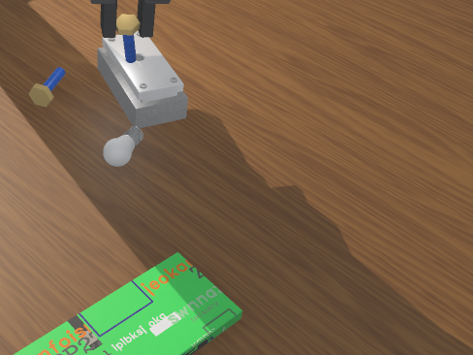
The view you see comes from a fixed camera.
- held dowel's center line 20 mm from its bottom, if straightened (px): (131, 35)
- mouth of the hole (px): (138, 57)
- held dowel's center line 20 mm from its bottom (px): (128, 38)
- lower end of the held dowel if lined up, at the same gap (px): (138, 54)
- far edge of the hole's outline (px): (138, 53)
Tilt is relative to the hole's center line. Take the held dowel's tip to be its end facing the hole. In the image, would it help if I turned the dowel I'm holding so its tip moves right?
No
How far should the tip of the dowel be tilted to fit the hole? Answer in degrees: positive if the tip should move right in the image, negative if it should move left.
-6°
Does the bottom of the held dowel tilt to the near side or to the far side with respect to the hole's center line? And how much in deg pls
far side, 12°
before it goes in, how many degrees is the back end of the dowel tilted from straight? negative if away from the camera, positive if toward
+12°
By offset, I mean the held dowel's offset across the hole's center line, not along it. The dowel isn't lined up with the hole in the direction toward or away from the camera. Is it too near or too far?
Too near
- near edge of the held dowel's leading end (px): (130, 63)
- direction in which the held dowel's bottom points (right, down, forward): [0.06, 0.58, 0.82]
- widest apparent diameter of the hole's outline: 12 px
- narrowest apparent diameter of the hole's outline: 6 px
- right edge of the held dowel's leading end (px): (136, 59)
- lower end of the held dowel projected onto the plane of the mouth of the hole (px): (130, 61)
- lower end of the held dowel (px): (130, 59)
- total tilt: 13°
